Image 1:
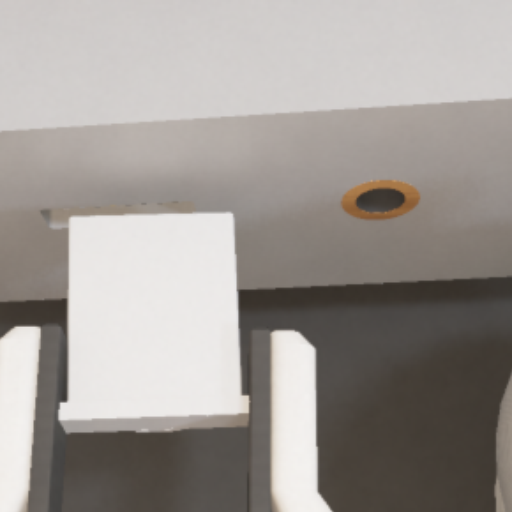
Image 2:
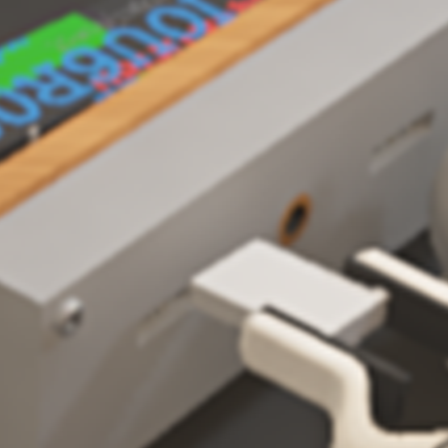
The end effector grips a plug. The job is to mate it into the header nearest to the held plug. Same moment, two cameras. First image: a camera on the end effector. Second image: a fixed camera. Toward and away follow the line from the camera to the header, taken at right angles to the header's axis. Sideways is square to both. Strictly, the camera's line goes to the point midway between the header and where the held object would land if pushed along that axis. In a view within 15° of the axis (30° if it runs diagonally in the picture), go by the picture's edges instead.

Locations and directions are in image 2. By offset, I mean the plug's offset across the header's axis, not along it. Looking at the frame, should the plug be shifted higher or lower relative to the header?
Lower

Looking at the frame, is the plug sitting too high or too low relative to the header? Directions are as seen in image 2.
Too high

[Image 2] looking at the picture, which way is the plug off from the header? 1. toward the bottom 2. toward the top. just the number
2

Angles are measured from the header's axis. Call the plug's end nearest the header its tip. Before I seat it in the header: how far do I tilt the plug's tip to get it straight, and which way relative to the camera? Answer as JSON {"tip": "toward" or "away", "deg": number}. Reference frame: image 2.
{"tip": "away", "deg": 2}

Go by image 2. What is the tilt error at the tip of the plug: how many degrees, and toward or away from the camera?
2° toward the camera

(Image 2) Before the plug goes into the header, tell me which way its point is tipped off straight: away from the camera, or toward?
Toward

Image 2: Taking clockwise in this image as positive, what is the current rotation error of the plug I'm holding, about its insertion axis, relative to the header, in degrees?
+7°

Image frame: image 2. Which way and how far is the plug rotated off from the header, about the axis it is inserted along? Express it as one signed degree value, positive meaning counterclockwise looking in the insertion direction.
-7°

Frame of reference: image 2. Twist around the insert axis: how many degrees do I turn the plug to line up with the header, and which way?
7°, counterclockwise
